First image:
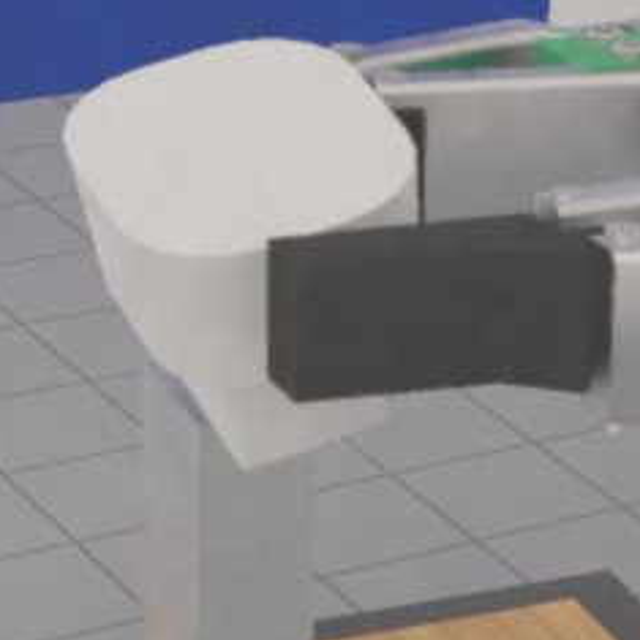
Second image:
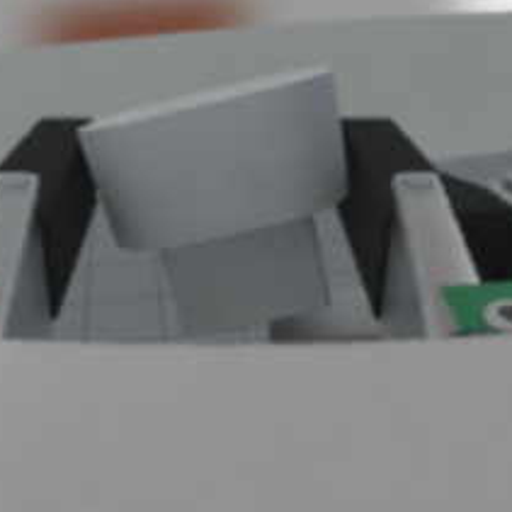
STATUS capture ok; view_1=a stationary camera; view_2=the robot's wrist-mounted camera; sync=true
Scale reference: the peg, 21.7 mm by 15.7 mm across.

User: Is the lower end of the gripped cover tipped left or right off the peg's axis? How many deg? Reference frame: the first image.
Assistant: Right, 8.3°

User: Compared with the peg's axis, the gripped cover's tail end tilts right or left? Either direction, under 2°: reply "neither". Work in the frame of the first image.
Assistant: Left

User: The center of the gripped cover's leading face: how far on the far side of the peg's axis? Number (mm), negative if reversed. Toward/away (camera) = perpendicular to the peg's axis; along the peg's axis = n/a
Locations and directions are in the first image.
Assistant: -11

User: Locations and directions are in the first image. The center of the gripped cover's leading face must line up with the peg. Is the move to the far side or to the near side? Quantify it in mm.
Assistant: Far side, 11 mm

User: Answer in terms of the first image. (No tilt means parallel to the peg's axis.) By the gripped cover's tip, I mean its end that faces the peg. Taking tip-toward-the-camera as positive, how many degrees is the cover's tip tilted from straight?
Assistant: -14.1 degrees

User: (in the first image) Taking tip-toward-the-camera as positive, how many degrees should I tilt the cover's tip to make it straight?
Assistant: 14.1 degrees

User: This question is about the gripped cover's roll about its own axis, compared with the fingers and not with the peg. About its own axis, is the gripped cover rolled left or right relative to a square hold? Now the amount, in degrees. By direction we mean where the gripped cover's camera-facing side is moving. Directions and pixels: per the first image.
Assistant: Left, 2.0°
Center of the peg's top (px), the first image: x=229, y=385
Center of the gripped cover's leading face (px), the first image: x=280, y=391
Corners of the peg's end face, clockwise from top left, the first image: x=142, y=361, x=257, y=346, x=317, y=409, x=199, y=426
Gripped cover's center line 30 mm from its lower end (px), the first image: x=247, y=197
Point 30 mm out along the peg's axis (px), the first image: x=231, y=167
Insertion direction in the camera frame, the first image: [-0.09, 0.91, 0.40]
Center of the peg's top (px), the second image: x=325, y=312
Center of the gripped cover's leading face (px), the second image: x=255, y=303
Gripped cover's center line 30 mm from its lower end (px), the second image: x=216, y=141
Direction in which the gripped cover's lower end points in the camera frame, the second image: [0.23, 0.97, 0.11]
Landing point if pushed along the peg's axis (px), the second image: x=256, y=323
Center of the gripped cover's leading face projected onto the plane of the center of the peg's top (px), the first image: x=279, y=422

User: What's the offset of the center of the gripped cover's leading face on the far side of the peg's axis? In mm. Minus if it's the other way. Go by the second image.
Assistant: -3

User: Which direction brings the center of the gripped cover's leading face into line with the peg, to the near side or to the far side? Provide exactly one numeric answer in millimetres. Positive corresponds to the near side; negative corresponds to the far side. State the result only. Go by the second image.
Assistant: -3
